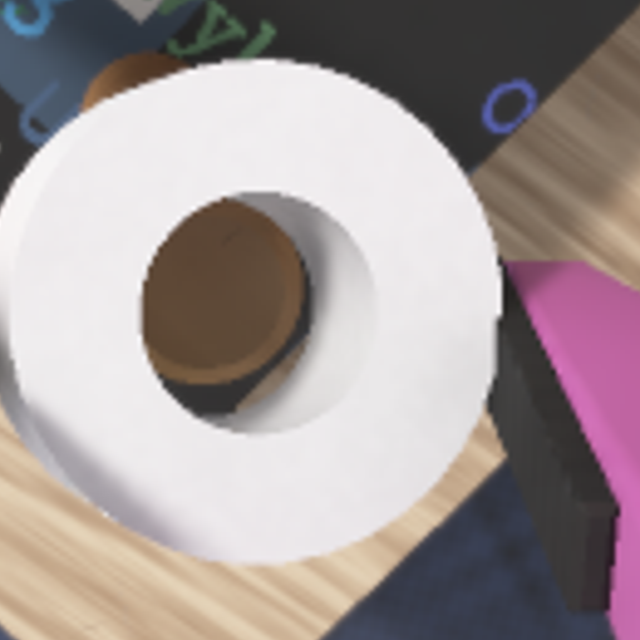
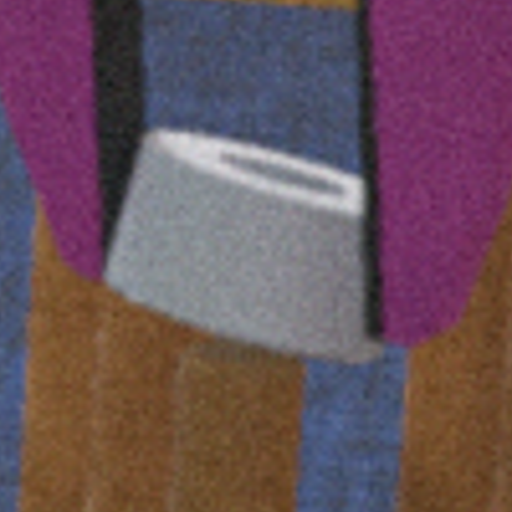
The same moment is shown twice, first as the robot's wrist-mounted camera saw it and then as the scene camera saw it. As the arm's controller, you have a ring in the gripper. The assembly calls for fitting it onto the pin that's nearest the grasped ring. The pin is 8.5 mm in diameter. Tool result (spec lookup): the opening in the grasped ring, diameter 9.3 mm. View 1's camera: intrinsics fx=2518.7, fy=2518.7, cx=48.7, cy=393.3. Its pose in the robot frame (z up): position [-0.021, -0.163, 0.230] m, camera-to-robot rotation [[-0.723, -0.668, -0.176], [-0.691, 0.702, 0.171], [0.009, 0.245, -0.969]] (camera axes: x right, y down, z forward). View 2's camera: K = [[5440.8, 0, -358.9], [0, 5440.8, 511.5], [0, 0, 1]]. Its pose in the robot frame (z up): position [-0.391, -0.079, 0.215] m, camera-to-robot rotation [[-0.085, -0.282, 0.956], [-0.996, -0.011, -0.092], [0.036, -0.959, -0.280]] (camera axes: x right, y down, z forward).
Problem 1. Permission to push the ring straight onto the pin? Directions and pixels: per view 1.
No. Tilt the ring's tail end 8 deg to the left and 11 deg toward the bottom of the picture, pivoting on its leading end. Then guide it straight on.
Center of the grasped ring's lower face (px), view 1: (205, 306)
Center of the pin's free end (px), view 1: (206, 292)
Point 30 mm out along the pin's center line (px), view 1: (273, 490)
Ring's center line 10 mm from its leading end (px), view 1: (259, 313)
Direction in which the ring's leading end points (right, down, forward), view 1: [-0.14, -0.06, 0.99]
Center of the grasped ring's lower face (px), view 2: (242, 317)
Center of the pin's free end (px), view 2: (243, 350)
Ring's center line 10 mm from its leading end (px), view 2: (284, 175)
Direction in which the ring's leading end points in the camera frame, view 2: [-0.26, 0.94, 0.22]
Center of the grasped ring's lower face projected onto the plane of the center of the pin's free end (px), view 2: (240, 350)
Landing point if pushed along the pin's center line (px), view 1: (201, 295)
